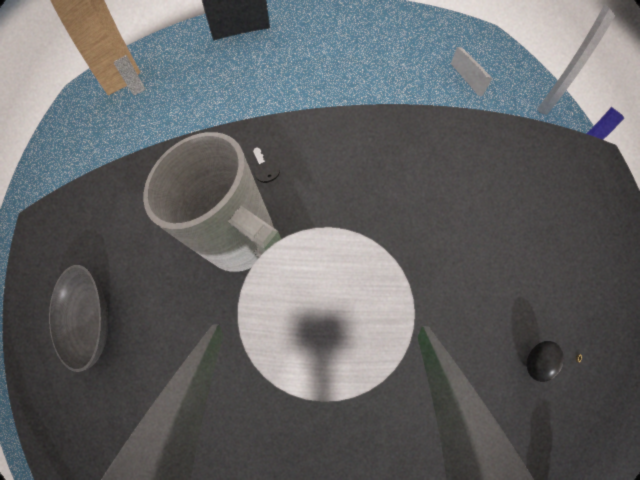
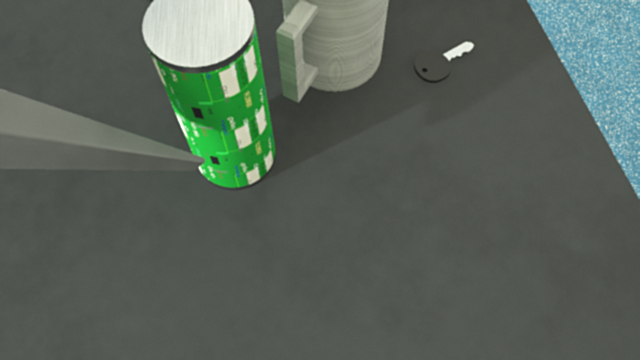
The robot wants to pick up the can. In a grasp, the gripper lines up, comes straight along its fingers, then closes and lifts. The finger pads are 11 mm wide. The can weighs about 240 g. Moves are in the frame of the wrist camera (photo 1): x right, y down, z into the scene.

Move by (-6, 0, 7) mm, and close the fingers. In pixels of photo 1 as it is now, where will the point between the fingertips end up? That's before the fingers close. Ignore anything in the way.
(308, 330)

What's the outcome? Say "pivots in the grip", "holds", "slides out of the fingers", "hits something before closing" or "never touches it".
holds

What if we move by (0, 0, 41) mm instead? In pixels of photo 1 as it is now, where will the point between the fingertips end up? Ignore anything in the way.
(320, 312)

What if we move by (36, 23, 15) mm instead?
(383, 360)

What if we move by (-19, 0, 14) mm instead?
(285, 325)

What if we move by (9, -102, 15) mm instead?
(336, 139)
